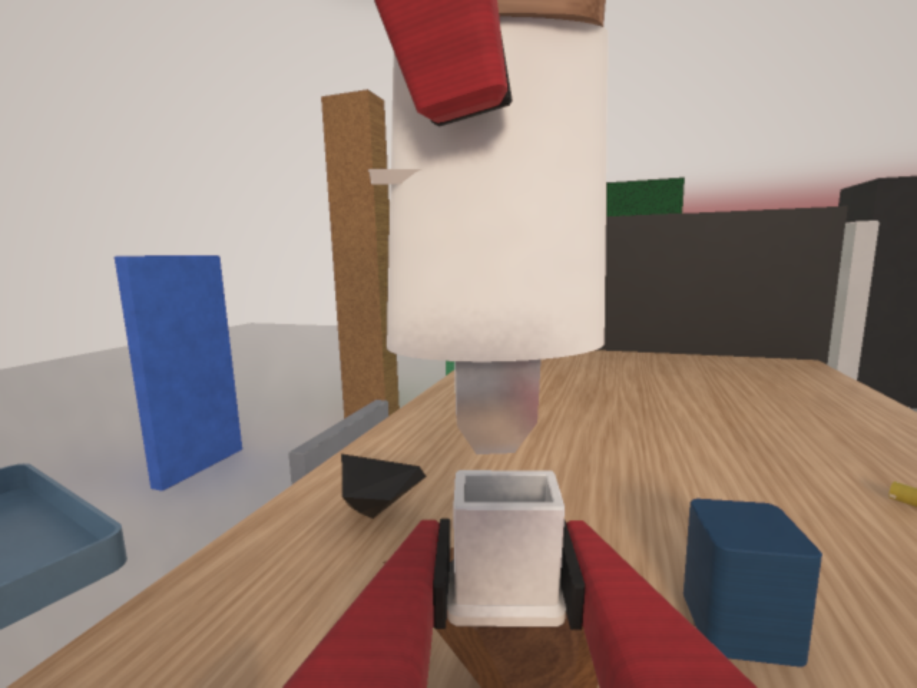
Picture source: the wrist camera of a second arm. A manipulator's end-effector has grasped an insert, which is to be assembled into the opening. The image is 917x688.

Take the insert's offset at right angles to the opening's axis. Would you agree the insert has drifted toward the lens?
No

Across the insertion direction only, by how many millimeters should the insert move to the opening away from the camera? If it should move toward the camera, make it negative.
-0.7 mm

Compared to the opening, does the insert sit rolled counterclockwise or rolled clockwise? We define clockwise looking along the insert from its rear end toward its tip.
Counterclockwise

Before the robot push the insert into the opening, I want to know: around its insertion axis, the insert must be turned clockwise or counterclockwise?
Clockwise

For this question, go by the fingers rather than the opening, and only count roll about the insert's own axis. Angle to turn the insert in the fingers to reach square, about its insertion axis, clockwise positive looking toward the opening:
+20°

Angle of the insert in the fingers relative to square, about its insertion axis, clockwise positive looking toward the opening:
-20°

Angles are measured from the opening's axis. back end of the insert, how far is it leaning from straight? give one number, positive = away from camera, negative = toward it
-3°

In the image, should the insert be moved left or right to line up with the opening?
Right

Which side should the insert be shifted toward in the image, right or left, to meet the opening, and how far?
Right, 2.5 mm
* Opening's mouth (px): (506, 487)
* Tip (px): (494, 448)
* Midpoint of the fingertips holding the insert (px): (490, 126)
